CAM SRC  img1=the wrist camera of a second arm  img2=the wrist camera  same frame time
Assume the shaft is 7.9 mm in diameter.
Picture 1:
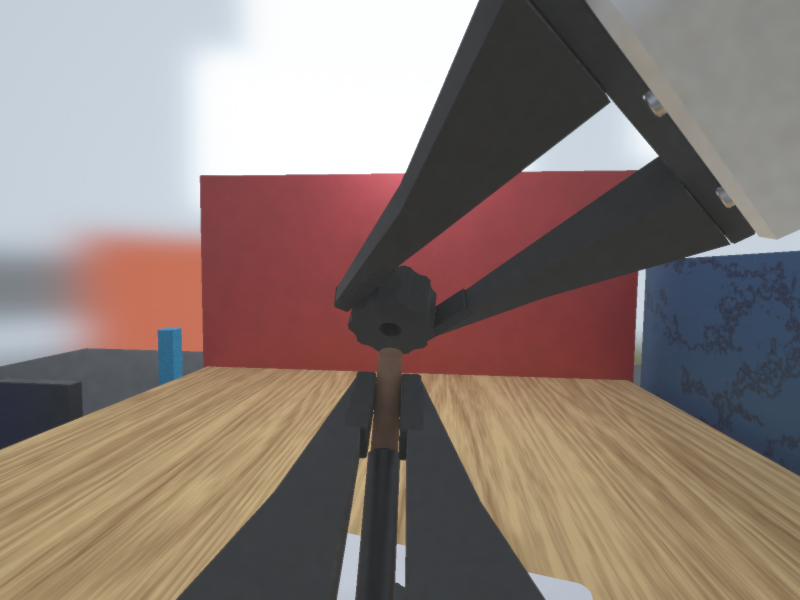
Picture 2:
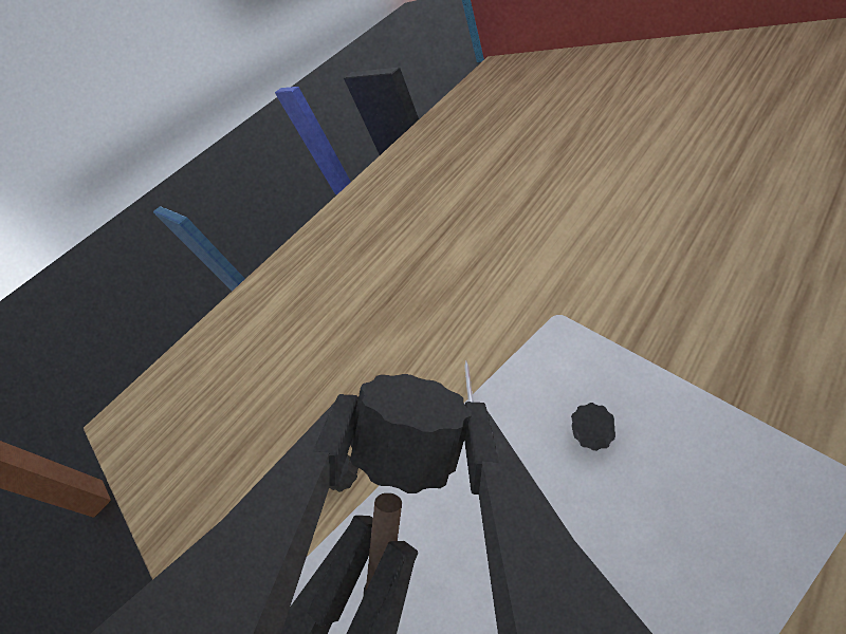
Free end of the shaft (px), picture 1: [390, 353]
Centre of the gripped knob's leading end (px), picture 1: [390, 329]
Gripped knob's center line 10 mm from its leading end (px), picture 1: [393, 309]
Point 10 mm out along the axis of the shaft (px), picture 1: [392, 328]
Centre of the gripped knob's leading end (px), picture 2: [402, 454]
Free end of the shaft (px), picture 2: [388, 502]
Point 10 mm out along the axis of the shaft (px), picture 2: [391, 472]
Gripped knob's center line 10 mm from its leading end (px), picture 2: [409, 424]
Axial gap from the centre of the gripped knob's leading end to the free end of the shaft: 13.0 mm
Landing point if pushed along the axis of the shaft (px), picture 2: [398, 492]
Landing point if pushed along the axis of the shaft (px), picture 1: [388, 361]
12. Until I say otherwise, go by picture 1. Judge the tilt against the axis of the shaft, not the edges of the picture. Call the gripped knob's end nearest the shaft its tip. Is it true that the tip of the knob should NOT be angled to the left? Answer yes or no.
yes
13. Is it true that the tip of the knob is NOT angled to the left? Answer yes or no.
no
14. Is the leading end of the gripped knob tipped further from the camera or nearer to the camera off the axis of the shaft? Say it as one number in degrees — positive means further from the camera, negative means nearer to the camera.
-3.6
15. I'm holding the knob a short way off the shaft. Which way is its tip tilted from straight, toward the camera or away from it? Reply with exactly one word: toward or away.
toward
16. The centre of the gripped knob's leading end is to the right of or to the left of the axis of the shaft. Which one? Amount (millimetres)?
0.7 mm left
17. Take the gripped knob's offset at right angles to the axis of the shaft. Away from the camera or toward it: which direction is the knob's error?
Away from the camera.
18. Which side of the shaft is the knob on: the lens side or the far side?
the far side
